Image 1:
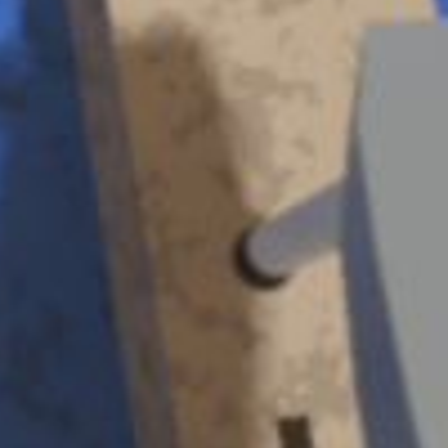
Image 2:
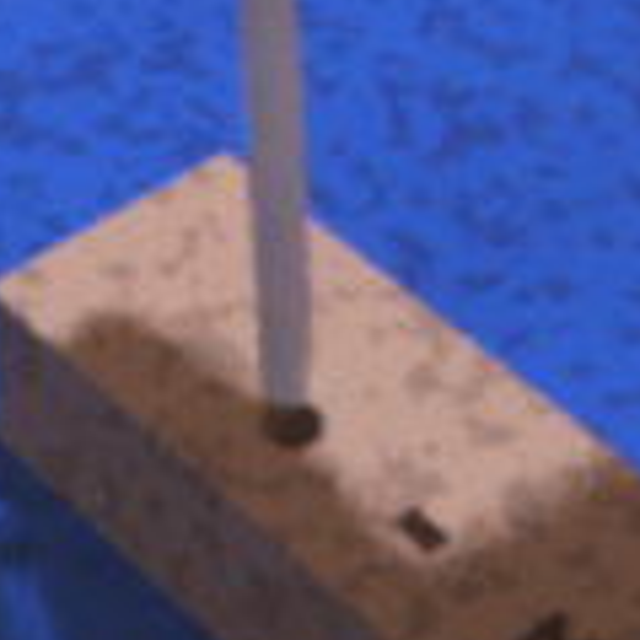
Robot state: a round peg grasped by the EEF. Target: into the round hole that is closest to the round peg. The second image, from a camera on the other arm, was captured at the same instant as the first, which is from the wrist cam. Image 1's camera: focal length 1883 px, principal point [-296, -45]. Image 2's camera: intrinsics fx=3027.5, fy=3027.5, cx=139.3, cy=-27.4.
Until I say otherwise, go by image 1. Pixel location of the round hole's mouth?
[264, 258]
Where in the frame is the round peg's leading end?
[275, 248]
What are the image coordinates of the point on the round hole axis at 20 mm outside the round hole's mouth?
[342, 254]
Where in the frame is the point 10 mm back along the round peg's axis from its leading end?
[313, 228]
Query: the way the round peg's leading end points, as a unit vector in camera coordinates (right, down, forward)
[0.01, 0.30, 0.95]
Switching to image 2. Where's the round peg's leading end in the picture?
[288, 389]
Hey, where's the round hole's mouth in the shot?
[293, 423]
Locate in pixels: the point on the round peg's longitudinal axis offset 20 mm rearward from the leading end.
[276, 183]
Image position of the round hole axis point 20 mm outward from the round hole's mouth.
[297, 239]
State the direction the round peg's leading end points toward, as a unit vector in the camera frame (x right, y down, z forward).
[0.07, 0.86, 0.51]
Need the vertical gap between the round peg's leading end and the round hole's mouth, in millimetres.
3
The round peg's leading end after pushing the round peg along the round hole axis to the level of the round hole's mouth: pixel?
[288, 418]
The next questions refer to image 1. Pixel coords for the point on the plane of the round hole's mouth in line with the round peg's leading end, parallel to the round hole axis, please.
[264, 249]
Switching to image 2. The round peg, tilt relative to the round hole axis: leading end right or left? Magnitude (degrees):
4° right
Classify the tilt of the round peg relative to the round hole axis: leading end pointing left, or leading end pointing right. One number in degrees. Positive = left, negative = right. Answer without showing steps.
-4
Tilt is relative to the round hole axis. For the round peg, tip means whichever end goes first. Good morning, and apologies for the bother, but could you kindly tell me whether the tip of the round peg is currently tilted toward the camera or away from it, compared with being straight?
Toward
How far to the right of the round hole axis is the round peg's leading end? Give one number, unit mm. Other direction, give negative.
0
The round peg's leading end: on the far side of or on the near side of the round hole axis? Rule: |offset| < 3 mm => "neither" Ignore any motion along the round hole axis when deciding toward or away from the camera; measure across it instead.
neither
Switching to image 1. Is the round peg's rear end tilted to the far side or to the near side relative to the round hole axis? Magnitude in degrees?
1° to the far side
